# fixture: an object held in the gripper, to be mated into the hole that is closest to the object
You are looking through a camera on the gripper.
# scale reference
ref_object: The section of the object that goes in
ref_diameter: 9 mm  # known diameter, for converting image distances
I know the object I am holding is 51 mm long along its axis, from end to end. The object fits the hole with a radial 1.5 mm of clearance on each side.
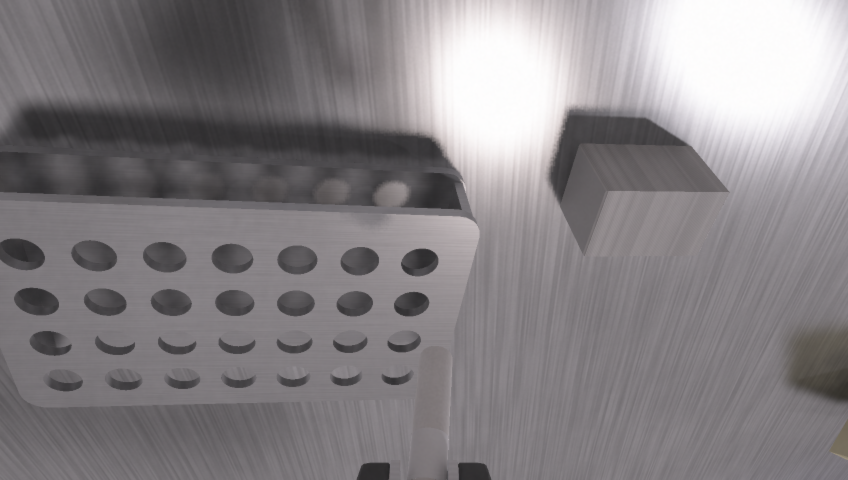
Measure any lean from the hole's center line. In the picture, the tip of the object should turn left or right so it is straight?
left
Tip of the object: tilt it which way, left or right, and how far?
12° to the left
